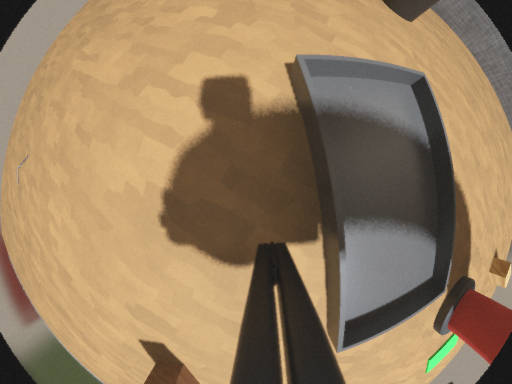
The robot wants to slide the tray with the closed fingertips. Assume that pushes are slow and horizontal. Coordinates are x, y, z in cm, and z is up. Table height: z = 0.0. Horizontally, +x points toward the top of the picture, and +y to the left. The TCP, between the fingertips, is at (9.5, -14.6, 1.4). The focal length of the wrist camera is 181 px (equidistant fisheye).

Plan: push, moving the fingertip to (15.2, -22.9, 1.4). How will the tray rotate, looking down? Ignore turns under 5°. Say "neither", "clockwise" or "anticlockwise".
clockwise

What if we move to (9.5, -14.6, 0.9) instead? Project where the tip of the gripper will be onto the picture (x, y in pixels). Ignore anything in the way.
(271, 250)

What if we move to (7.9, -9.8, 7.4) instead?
(138, 341)

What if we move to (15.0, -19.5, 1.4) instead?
(352, 157)
